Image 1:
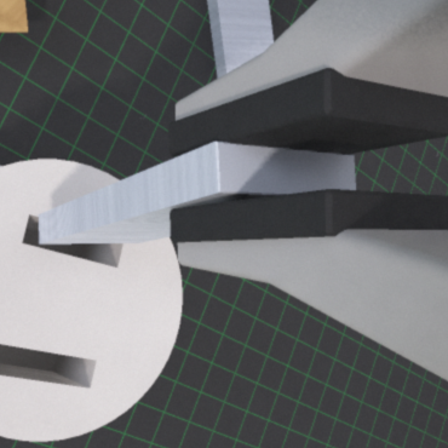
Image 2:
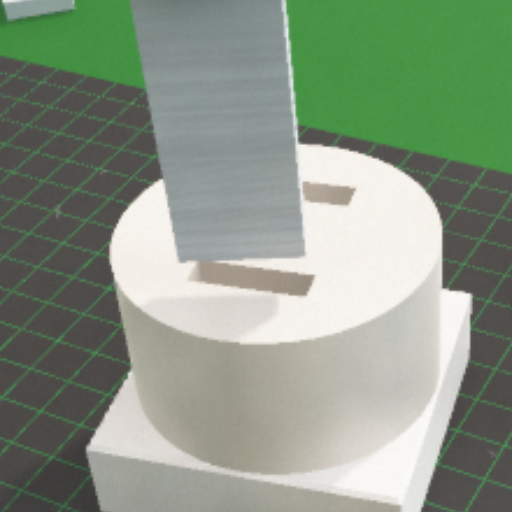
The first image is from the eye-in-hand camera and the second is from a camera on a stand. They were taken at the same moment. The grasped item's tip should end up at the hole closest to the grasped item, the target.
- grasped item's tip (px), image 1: x=90, y=229
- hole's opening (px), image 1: x=75, y=242
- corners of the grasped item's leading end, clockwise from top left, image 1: x=38, y=214, x=137, y=216, x=138, y=243, x=39, y=243
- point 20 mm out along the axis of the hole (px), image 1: x=107, y=239
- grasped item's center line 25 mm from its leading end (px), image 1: x=137, y=216
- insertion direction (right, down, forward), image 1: [-0.55, 0.00, 0.84]
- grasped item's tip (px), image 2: x=243, y=249
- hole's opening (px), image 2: x=250, y=277
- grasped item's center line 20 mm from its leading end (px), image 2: x=231, y=162
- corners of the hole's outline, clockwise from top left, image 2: x=198, y=259, x=316, y=275, x=306, y=297, x=186, y=280
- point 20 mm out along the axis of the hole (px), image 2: x=241, y=191
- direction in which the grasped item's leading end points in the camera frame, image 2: [0.07, 0.67, 0.74]
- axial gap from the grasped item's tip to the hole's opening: 8.8 mm
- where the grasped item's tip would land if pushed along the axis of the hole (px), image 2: x=247, y=286
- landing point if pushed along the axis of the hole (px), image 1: x=77, y=231

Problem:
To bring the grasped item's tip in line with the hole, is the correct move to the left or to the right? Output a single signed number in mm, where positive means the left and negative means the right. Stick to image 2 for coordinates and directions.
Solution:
-0.9

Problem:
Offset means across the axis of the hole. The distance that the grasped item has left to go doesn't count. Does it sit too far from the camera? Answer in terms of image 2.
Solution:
No.

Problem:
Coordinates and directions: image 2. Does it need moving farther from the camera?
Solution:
Yes.

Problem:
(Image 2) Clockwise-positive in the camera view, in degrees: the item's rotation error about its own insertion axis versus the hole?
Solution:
-15°

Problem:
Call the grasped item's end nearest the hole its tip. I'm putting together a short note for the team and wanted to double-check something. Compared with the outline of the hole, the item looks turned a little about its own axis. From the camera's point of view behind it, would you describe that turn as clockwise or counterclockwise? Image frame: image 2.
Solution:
Counterclockwise

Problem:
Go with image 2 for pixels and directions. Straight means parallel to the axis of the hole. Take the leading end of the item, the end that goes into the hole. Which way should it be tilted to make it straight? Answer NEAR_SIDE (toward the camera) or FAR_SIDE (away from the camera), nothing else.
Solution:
NEAR_SIDE
